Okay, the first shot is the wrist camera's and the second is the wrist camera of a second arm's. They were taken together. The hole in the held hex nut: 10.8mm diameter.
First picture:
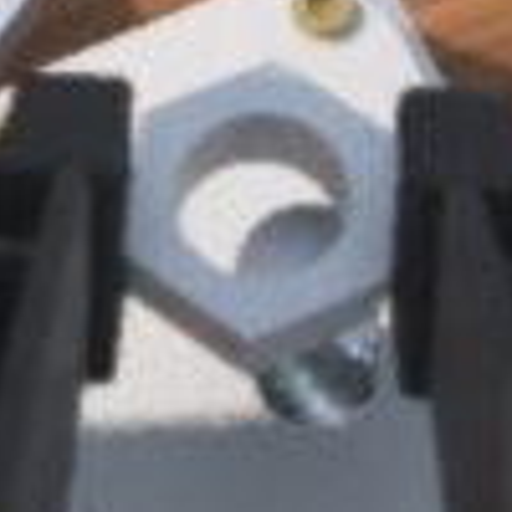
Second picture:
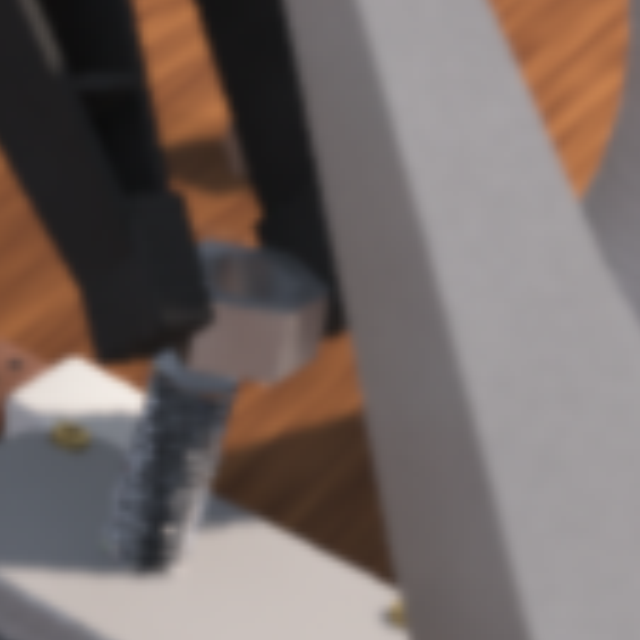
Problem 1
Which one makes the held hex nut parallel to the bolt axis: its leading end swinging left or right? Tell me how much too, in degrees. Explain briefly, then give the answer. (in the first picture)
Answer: Leading end at [258, 240]
10 mm back along its center line: [263, 185]
If it were straight, that would be at [251, 184]
The difference has a component of 12.2 px right
At about 16.58 px/mm, that's 12.2 / 16.58 = 0.7 mm
Its tail end leans asin(0.7 / 10) = 4° that way, so its leading end points left
Final answer: 4 deg right
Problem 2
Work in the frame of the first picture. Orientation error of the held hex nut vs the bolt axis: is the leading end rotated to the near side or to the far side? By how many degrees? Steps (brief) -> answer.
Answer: Leading end at [258, 240]
10 mm back along its center line: [263, 185]
If it were straight, that would be at [251, 184]
The difference has a component of 1.9 px to the near side
At about 15.47 px/mm, that's 1.9 / 15.47 = 0.1 mm
Its tail end leans asin(0.1 / 10) = 1° that way, so its leading end points to the far side
Final answer: 1 deg to the far side
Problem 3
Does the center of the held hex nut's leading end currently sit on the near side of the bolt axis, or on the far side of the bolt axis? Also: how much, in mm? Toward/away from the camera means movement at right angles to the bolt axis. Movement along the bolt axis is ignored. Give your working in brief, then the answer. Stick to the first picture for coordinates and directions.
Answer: The first picture: leading end at [258, 240], bolt at [307, 269]
The second picture: leading end at [231, 345], bolt at [197, 370]
Let g be the gap along the axis, d the offset away from the first picture's camera, and s the offset to the right in the first picture
s ≈ -3.0 mm
In the first picture it looks 2.1 mm out along the axis: 0.32 g + 0.95 d + 0.03 s = 2.1
In the second picture it looks 3.7 mm out along the axis: 0.91 g - 0.29 d - 0.29 s = 3.7
Solving: g = 3.5 mm, d = 1.1 mm
Final answer: 1.1 mm to the far side
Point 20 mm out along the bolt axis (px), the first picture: [299, 155]
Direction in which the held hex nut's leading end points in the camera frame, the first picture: [0.01, 0.41, 0.91]
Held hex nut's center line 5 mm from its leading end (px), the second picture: [240, 305]
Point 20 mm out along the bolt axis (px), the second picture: [243, 205]
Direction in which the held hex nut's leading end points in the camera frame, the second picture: [-0.16, 0.93, 0.34]
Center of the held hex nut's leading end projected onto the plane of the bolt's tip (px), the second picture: [223, 372]
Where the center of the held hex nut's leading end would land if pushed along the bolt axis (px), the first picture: [260, 257]
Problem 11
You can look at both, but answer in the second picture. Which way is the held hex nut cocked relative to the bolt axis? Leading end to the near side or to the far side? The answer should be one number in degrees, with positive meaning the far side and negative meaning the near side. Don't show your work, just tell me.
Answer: 3
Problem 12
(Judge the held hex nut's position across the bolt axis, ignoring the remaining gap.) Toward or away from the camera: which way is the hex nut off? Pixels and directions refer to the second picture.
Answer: Away from the camera
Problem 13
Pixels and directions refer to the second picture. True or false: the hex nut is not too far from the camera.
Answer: False
